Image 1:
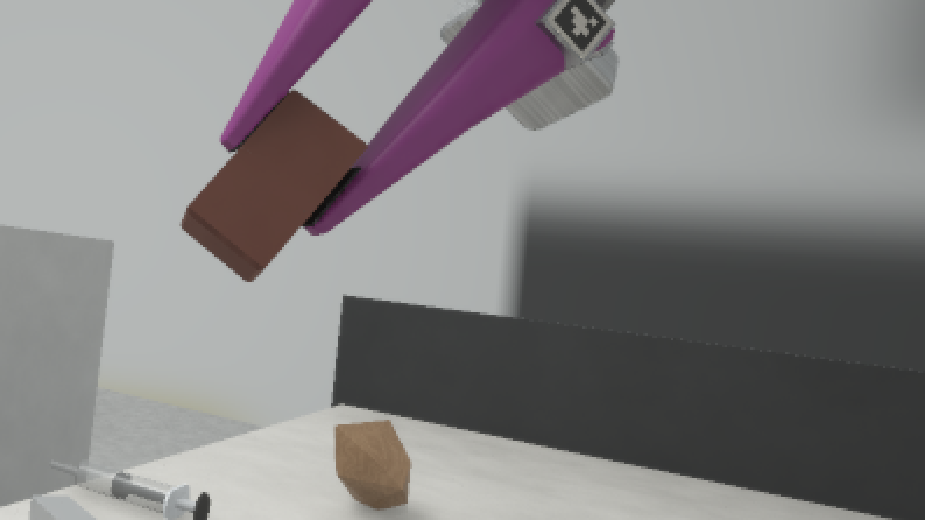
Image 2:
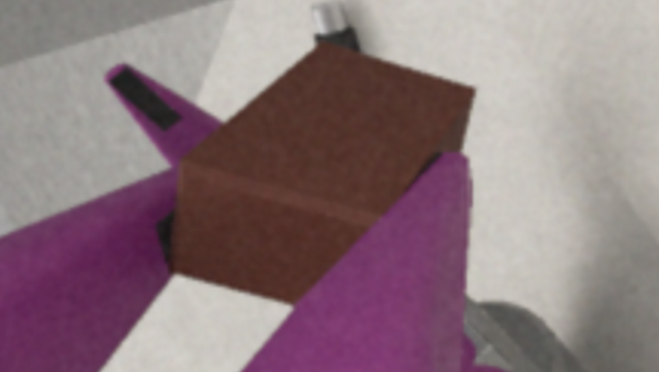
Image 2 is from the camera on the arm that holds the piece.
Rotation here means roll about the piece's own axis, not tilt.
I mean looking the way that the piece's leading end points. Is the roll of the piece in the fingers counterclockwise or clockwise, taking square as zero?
Clockwise
